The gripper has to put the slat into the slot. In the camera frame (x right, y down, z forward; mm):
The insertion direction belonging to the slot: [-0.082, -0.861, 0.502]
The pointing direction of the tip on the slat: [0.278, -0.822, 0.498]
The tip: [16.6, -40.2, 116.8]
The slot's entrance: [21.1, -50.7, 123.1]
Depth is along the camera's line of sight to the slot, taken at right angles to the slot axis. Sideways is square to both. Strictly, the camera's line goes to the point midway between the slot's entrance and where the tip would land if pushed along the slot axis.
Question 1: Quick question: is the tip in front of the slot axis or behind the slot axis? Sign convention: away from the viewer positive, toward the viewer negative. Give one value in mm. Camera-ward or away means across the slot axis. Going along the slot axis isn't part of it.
-2
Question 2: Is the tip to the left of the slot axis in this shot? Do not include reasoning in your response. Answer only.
Yes
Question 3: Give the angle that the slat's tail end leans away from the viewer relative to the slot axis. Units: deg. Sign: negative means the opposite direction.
-8
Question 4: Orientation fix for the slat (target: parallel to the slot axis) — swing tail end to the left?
No
